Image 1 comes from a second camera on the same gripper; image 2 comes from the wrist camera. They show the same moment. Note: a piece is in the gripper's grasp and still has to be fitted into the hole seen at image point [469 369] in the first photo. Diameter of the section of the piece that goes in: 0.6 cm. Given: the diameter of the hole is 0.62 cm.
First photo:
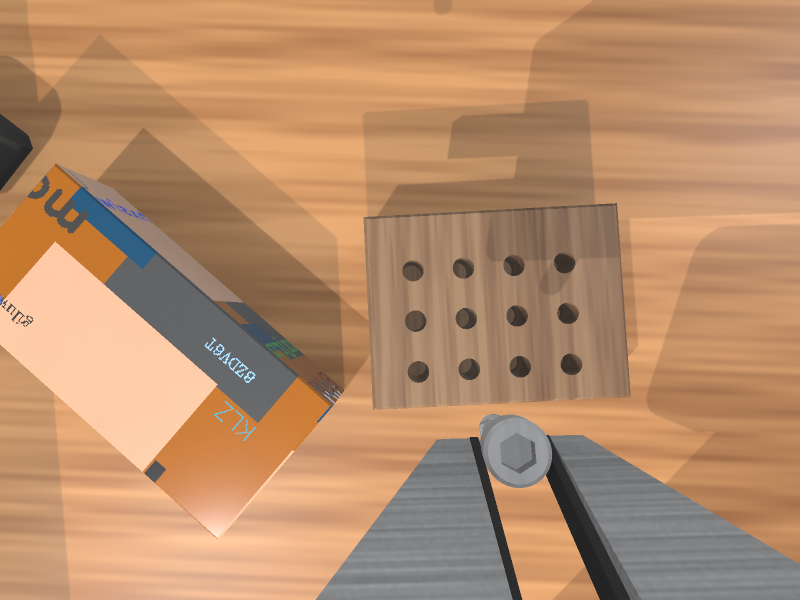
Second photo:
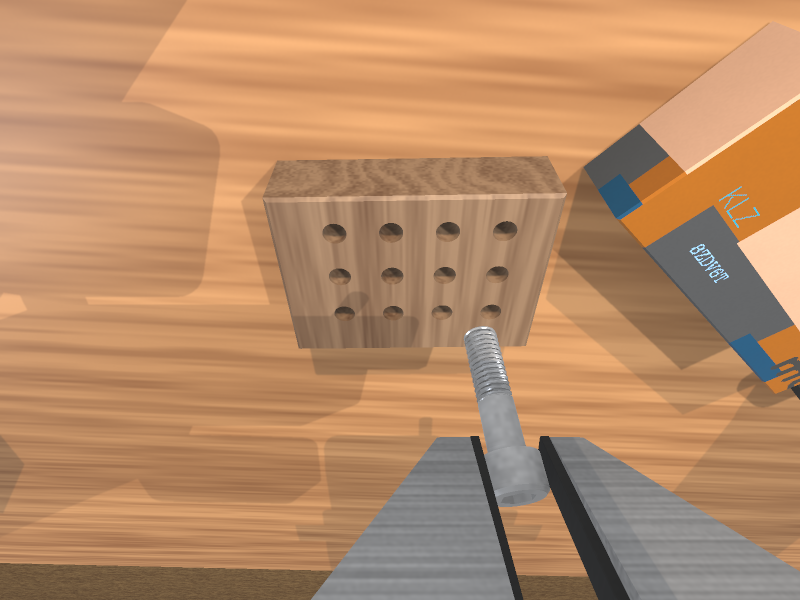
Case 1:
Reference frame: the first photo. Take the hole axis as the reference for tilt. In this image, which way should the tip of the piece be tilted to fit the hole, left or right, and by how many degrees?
Left, 4.7 degrees

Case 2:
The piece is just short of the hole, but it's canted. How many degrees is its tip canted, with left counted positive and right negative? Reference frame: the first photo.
-4.7°

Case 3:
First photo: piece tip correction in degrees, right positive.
-4.7

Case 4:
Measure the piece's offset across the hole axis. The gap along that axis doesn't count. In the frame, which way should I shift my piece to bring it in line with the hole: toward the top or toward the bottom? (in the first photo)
top

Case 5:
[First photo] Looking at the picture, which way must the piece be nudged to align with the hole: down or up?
Up

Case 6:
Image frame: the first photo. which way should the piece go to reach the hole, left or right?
right

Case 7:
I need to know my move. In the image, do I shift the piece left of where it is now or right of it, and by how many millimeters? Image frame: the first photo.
Right of it, 1 mm

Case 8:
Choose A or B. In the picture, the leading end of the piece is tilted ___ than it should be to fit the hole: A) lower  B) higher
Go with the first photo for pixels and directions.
A

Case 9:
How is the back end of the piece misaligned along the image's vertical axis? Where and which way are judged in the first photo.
Tilted up

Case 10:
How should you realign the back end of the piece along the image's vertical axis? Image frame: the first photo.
Tilt it down
